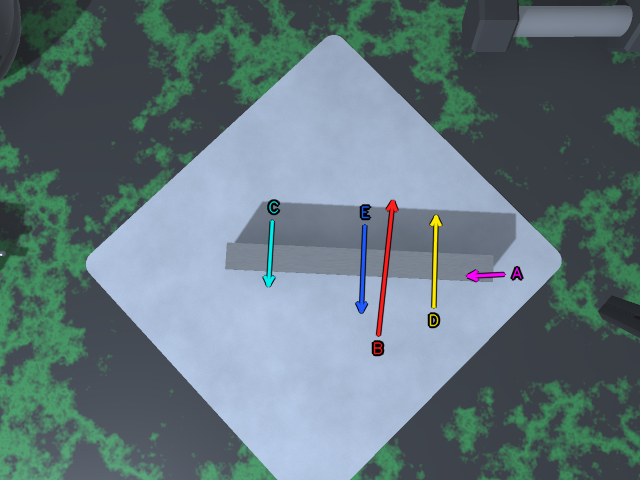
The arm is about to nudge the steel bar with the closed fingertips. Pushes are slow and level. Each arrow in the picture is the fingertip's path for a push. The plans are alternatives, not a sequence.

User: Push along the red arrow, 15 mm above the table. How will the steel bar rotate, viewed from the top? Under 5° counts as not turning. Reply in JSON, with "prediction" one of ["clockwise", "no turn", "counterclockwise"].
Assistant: {"prediction": "counterclockwise"}

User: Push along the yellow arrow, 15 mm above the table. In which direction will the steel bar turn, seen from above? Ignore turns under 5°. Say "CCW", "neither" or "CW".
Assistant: CCW

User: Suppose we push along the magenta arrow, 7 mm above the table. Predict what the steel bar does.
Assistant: It slides along with almost no turn.
